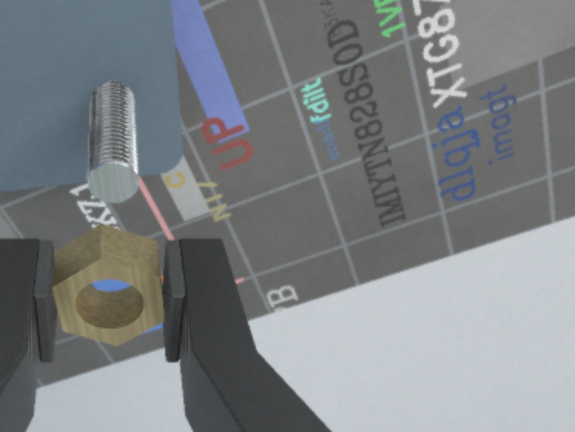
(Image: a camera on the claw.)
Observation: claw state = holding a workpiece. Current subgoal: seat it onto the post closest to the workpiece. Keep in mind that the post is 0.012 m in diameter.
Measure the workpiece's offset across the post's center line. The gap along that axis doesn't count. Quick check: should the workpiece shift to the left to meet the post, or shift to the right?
It should shift to the right.

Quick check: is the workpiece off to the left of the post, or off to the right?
It's off to the left.

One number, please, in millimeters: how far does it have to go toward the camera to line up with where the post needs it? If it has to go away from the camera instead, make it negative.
-1 mm
